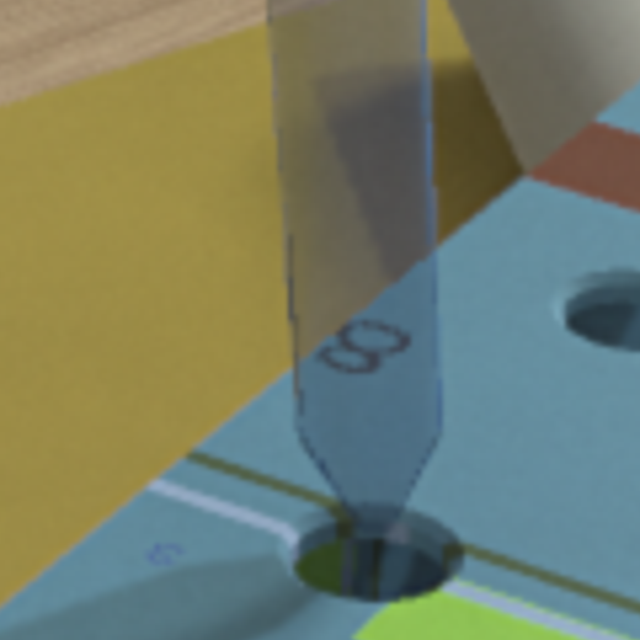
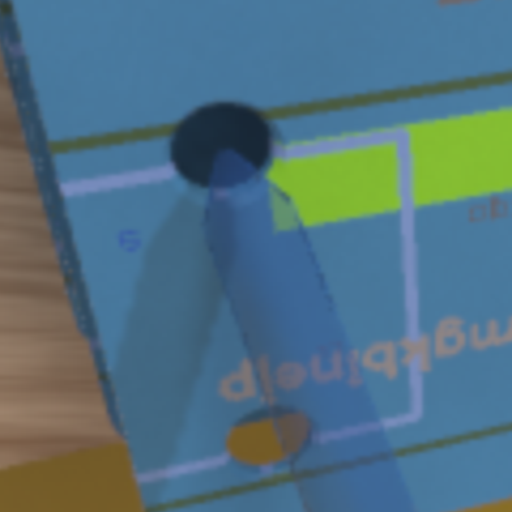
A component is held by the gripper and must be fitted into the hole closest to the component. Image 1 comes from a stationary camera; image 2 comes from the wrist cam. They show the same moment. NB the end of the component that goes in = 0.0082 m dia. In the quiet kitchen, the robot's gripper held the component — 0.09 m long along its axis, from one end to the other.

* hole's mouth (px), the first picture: [371, 551]
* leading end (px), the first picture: [375, 524]
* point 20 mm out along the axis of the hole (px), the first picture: [392, 243]
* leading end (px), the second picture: [226, 159]
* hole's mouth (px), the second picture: [225, 156]
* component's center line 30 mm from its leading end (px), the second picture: [329, 429]
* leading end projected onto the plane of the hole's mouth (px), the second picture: [222, 149]
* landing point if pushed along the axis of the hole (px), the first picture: [374, 545]
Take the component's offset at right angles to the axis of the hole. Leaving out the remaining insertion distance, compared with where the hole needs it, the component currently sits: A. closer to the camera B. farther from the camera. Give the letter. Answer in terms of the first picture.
B
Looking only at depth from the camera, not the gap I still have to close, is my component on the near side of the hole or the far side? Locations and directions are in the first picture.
It's on the far side.
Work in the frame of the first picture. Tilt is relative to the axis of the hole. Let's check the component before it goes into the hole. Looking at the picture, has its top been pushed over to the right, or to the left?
Left
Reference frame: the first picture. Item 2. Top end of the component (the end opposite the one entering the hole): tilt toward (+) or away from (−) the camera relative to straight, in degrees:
9°
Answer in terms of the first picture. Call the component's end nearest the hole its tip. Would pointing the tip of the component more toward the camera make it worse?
No
